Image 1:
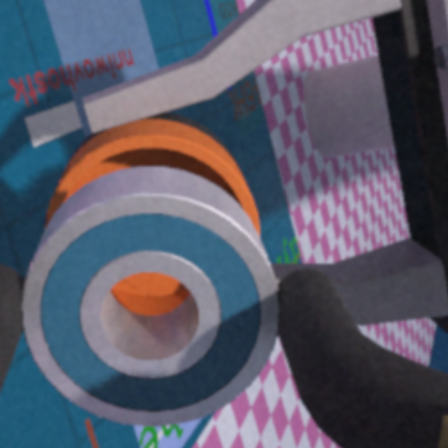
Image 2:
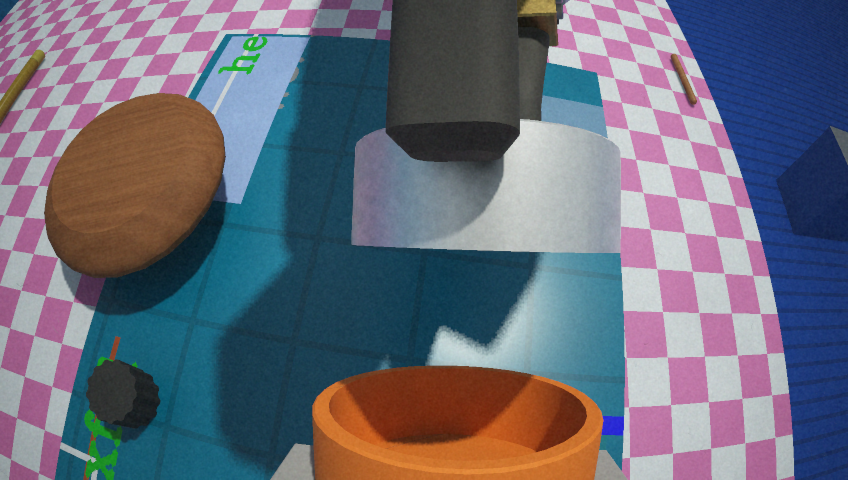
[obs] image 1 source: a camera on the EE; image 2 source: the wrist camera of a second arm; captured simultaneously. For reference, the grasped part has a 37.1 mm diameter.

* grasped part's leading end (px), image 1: (150, 276)
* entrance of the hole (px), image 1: (151, 240)
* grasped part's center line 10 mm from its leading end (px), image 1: (149, 305)
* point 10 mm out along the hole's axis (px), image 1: (151, 261)
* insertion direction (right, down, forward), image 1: [0.04, -0.29, 0.96]
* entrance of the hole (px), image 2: (458, 402)
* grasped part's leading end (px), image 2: (485, 248)
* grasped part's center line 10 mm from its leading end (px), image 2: (487, 177)
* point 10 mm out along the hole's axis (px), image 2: (461, 337)
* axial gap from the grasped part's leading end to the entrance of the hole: 22.8 mm
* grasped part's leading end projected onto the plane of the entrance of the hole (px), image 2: (478, 404)
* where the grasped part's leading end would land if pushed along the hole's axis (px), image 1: (150, 226)
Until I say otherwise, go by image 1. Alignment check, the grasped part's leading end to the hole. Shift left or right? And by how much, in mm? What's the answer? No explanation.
right, 0.2 mm
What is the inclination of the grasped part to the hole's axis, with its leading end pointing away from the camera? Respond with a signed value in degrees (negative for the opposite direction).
0
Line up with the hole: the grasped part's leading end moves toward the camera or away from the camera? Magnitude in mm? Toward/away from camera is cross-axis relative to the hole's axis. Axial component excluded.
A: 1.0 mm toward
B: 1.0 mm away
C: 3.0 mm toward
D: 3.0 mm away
D
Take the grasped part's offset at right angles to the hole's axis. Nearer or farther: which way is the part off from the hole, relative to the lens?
Nearer
